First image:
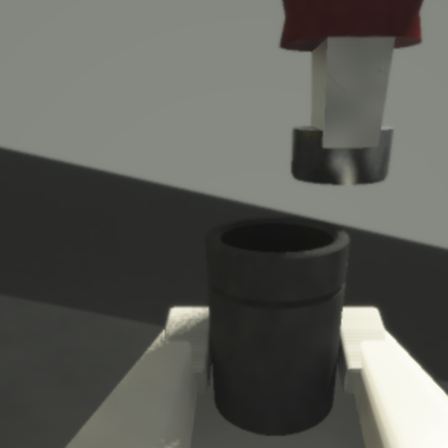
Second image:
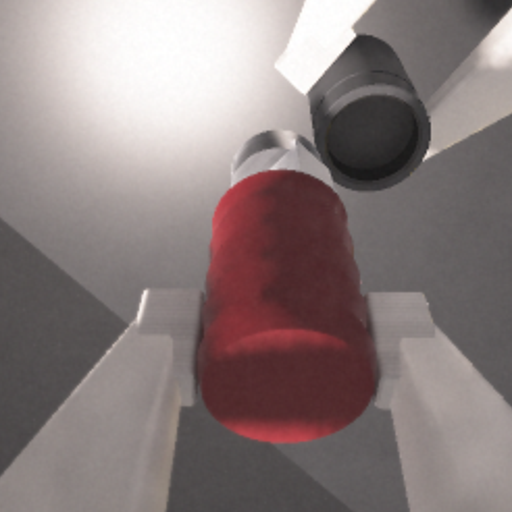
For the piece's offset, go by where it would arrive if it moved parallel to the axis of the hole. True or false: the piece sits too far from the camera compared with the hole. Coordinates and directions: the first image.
True

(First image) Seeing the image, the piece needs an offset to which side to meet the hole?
The left
